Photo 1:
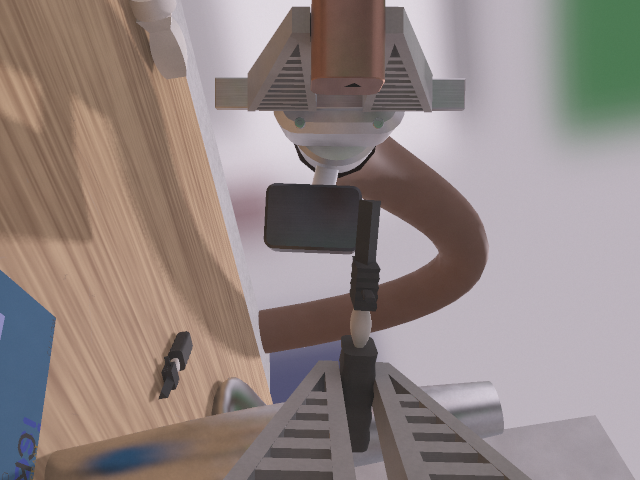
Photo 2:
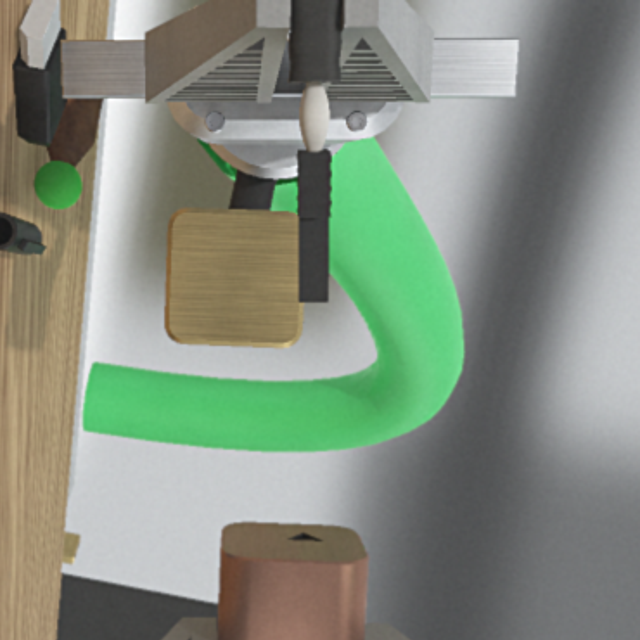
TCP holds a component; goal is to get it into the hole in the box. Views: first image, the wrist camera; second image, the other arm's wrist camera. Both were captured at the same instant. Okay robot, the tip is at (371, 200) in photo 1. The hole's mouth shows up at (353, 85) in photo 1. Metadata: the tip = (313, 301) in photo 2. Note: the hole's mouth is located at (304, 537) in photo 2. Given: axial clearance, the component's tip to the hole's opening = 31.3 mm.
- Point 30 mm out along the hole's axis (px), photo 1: (352, 199)
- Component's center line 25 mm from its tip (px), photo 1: (361, 311)
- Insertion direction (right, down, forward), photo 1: [0.01, -1.00, -0.03]
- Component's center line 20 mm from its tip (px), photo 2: (313, 171)
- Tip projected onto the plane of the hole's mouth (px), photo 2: (304, 493)
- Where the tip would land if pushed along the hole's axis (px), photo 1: (372, 53)
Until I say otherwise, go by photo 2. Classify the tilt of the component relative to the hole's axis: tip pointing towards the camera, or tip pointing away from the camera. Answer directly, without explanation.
Away
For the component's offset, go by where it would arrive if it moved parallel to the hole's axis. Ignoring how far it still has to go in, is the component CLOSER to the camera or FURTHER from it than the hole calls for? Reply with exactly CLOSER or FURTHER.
FURTHER
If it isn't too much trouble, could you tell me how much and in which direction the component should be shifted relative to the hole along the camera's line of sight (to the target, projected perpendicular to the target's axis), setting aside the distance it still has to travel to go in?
28 mm toward the camera
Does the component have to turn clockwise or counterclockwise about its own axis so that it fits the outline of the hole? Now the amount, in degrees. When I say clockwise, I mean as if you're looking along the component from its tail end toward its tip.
1° counterclockwise
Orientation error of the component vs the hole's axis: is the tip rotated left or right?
Right
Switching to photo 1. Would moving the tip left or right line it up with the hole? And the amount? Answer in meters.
0.004 m left
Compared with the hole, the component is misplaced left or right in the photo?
Right
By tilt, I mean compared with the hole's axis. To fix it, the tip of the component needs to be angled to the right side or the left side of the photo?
It needs to be angled to the left side.
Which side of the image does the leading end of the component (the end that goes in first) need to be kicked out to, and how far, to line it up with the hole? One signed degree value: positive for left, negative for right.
4°
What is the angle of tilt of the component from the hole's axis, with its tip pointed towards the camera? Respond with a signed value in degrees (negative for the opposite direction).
+10
